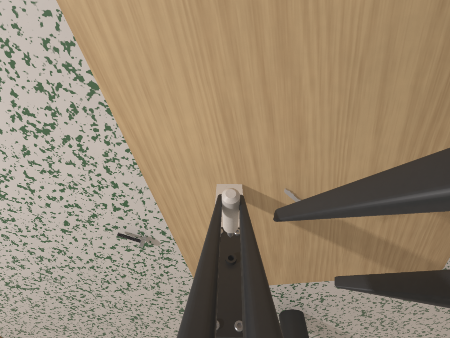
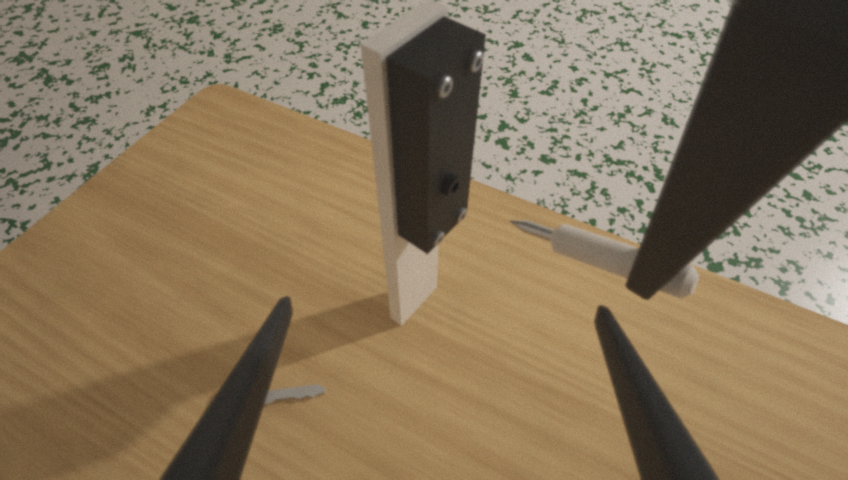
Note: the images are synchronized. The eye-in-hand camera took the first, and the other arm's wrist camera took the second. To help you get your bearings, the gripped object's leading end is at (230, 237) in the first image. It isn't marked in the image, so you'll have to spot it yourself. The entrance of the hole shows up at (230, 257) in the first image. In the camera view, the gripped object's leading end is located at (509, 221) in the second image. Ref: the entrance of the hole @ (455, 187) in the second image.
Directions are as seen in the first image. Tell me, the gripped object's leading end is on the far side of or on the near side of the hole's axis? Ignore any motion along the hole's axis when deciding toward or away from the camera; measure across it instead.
far side
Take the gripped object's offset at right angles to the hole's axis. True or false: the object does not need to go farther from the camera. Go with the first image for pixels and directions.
True
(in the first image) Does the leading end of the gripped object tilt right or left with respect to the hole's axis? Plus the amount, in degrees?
0°
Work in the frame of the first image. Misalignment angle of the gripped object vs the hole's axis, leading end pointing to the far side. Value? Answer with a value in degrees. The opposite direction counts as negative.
+17
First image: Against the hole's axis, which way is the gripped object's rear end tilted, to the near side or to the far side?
near side
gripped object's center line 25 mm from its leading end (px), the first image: (230, 221)
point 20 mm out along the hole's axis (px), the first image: (231, 240)
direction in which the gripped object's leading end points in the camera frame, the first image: [0.02, 0.61, 0.79]
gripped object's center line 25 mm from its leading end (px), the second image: (579, 245)
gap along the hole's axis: 22.3 mm
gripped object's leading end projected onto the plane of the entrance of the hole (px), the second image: (455, 189)
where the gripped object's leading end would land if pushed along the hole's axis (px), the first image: (230, 256)
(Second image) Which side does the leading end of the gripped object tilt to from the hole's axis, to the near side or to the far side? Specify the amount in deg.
14° to the far side
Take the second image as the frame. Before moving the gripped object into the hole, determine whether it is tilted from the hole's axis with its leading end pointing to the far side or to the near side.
far side
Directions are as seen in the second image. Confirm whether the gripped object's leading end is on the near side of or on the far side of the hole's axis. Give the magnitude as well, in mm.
1.2 mm to the far side
